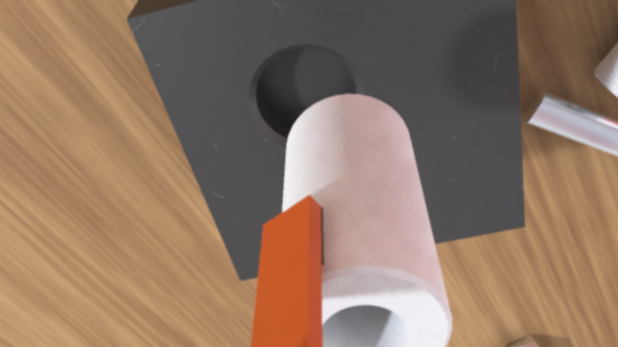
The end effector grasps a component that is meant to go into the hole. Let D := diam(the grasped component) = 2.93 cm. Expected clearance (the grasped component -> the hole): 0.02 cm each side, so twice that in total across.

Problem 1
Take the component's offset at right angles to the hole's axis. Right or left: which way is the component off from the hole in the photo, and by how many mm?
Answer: Right, 10.5 mm
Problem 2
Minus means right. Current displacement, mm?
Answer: -10.5 mm
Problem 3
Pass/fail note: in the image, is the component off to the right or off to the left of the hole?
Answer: Off to the right
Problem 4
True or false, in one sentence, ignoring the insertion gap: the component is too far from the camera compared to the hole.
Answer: False, it is not too far from the camera.
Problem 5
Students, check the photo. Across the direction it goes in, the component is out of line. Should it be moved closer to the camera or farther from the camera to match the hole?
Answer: Farther
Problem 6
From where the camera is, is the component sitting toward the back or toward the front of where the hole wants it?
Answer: front
